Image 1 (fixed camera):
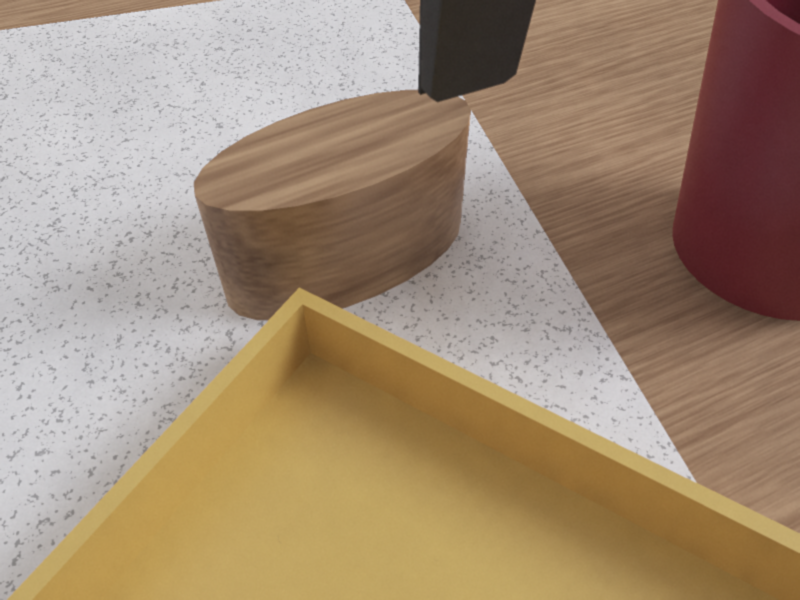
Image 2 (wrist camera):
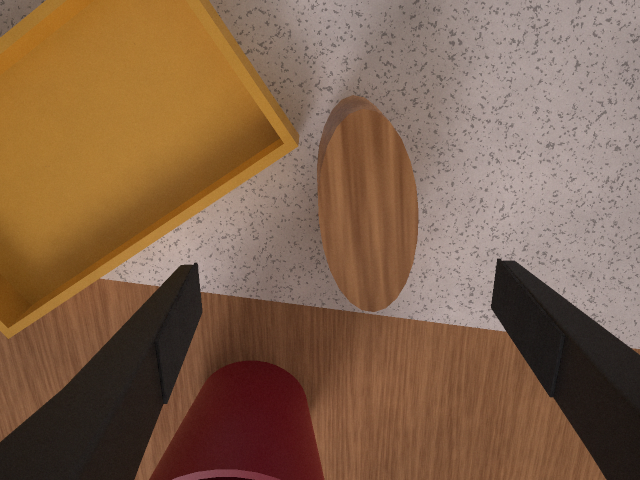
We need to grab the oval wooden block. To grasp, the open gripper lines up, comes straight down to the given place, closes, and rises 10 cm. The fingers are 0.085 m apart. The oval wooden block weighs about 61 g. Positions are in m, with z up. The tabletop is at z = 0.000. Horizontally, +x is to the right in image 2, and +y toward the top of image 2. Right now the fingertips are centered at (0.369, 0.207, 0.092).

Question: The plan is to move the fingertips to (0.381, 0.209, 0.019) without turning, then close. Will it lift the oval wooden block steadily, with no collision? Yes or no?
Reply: Yes

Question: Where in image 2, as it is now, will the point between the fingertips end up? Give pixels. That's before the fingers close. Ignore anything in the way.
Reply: (364, 202)

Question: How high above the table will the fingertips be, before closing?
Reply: 0.019 m

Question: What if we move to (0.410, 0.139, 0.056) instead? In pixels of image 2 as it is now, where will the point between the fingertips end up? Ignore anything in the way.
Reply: (438, 396)

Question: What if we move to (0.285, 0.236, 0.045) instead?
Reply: (98, 152)
